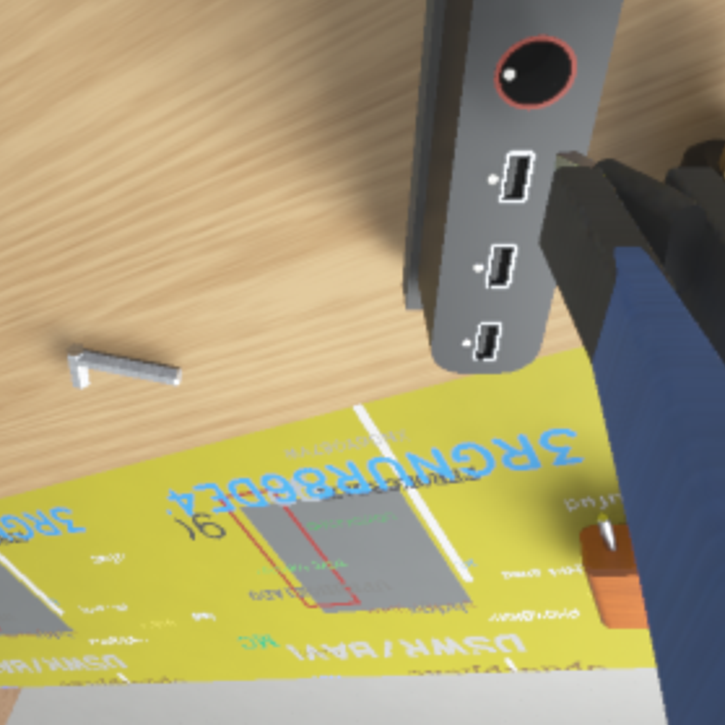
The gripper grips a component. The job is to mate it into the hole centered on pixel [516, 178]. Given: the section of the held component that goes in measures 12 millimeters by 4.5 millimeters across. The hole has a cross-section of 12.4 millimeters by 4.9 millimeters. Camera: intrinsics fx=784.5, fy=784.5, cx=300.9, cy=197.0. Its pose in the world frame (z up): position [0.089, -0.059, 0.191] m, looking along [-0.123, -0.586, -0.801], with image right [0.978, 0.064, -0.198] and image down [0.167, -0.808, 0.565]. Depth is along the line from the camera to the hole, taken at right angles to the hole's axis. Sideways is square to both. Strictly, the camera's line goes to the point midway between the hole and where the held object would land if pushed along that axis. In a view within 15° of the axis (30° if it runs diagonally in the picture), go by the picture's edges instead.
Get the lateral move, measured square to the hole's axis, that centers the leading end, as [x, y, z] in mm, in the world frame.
[-4.5, -8.0, 1.0]
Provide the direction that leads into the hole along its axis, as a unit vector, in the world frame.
[-0.20, -0.01, -0.98]
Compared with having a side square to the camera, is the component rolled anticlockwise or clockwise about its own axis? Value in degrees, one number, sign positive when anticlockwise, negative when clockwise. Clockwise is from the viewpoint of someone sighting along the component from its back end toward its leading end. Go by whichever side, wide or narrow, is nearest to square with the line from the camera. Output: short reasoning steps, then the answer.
Across its leading end, its midline runs from [559, 207] to [565, 151]
Square to the camera, that would run from [545, 205] to [579, 154]
So it's rolled about 32° anticlockwise
Answer: 32
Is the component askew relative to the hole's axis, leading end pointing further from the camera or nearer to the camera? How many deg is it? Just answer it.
Further, 4 degrees
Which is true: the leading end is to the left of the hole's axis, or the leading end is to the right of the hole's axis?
Right
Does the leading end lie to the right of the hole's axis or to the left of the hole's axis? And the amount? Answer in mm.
Right, 8.2 mm
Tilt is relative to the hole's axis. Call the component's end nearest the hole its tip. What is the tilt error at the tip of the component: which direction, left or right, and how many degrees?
Left, 20°
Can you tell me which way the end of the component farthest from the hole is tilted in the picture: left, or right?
Right
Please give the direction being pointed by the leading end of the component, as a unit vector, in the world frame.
[-0.43, -0.26, -0.86]
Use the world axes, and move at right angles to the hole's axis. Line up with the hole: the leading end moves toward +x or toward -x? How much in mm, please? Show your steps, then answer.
Move to the right ≈ -8.2 mm, along [0.82, 0.54, -0.18]
Move further from the camera ≈ 4.3 mm, along [0.53, -0.84, -0.10]
x: -8.2 × 0.82 + 4.3 × 0.53 = -4.4 mm
Answer: -x, 4.4 mm
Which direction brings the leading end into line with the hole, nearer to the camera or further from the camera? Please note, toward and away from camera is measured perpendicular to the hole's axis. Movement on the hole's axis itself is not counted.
Further
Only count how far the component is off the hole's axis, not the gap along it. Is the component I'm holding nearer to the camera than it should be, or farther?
It's nearer than it should be.
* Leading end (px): [562, 180]
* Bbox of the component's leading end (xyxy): [549, 150, 575, 209]
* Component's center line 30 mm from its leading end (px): [665, 240]
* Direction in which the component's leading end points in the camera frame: [-0.27, -0.35, 0.90]
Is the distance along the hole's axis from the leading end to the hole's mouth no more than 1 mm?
No
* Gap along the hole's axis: 12.2 mm
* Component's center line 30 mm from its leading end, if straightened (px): [612, 279]
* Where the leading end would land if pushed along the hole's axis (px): [546, 147]
